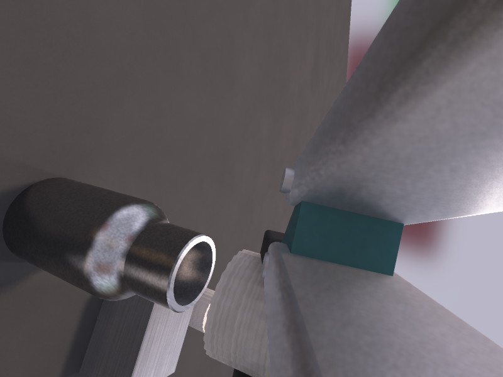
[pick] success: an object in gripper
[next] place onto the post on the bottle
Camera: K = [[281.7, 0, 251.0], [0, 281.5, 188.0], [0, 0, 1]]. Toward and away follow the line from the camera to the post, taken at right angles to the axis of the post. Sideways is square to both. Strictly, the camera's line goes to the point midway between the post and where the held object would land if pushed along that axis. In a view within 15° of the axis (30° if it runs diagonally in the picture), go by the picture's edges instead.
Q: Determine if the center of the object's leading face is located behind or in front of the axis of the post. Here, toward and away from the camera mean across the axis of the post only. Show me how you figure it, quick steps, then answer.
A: Leading end at [231, 300], post at [195, 272]
Gap along the axis ≈ 17.3 mm
Pushed straight on, it lands at [187, 282]
Its miss has a component of 3.0 px toward the viewer
Scale that way ≈ 1.4 px/mm
Offset = 3.0 / 1.4 = 2.1 mm
=> in front

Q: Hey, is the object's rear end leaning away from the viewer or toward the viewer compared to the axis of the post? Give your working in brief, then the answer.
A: Leading end at [231, 300]
10 mm back along its center line: [260, 311]
If it were straight, that would be at [260, 311]
The difference has a component of 0.3 px away from the viewer
At about 0.84 px/mm, that's 0.3 / 0.84 = 0.4 mm
Its rear end leans asin(0.4 / 10) = 2° that way, so its leading end points toward the viewer
=> away

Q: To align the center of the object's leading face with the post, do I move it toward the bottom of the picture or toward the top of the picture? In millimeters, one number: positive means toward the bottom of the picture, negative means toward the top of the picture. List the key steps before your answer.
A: Leading end at [231, 300], post at [195, 272]
Gap along the axis ≈ 17.3 mm
Pushed straight on, it lands at [187, 282]
Its miss has a component of 12.0 px toward the bottom of the picture
Scale that way ≈ 3.05 px/mm
Offset = 12.0 / 3.05 = 3.9 mm
=> -3.9

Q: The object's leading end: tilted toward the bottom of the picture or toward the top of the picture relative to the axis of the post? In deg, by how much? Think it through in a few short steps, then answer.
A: Leading end at [231, 300]
10 mm back along its center line: [260, 311]
If it were straight, that would be at [260, 311]
The difference has a component of 0.7 px toward the top of the picture
At about 3.5 px/mm, that's 0.7 / 3.5 = 0.2 mm
Its rear end leans asin(0.2 / 10) = 1° that way, so its leading end points toward the bottom of the picture
=> down, 1°
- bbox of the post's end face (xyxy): [169, 236, 215, 311]
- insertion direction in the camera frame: [-0.90, -0.19, 0.39]
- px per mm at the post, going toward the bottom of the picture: 3.0
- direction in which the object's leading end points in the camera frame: [-0.92, -0.19, 0.35]
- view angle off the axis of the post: 61°
